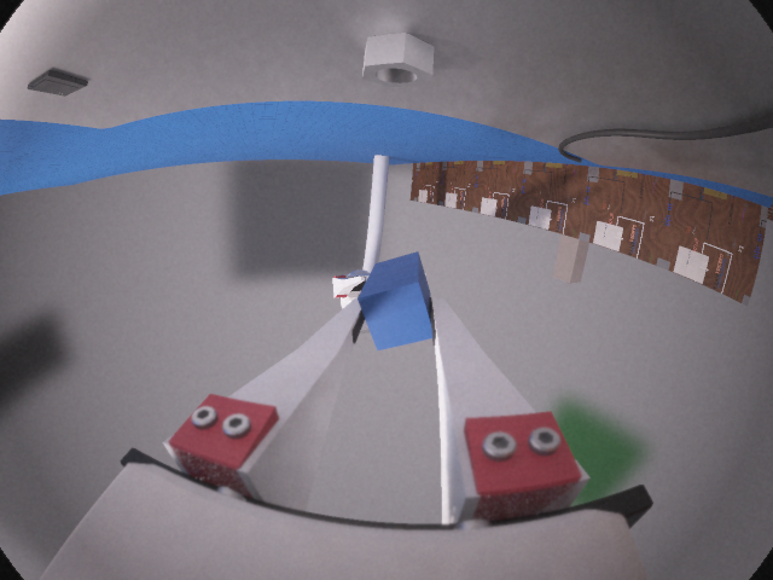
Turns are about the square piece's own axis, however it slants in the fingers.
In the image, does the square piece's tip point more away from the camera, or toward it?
Away
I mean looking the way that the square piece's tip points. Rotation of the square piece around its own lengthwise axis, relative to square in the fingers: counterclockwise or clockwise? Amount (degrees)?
Counterclockwise, 16°
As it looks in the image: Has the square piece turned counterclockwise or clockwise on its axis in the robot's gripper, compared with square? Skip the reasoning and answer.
Counterclockwise
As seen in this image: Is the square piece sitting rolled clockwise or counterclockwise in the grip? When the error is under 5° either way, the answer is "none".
Counterclockwise
